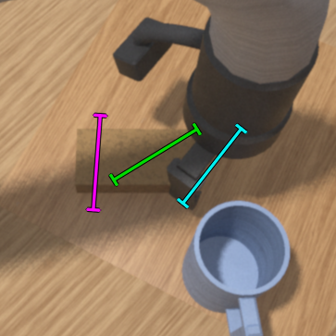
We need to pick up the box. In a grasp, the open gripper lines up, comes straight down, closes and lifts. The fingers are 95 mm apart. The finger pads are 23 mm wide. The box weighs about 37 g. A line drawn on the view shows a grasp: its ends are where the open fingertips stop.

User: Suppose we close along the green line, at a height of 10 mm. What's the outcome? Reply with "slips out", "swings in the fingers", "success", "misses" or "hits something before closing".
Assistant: hits something before closing
